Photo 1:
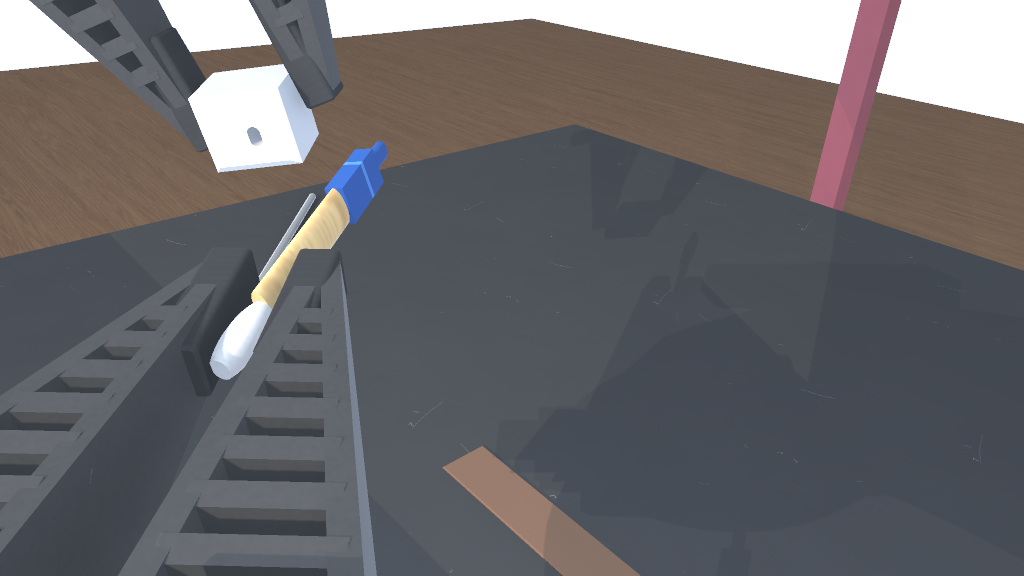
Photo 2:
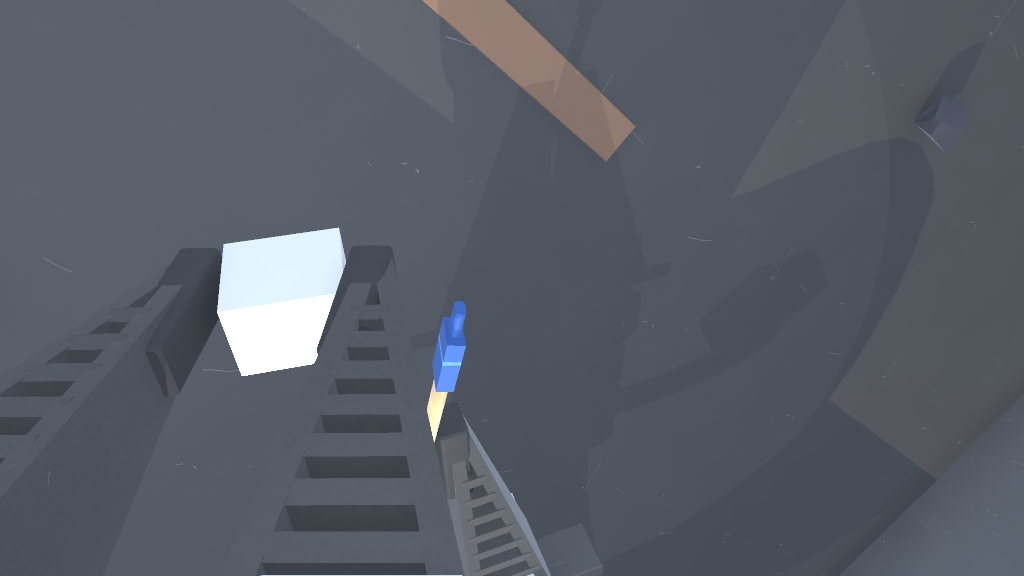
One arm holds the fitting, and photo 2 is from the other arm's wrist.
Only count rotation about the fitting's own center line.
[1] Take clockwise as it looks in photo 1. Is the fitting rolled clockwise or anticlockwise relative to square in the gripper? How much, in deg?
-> anticlockwise, 11°
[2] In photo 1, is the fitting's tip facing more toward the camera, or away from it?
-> away
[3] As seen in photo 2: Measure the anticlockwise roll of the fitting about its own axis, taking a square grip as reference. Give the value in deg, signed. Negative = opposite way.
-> -11
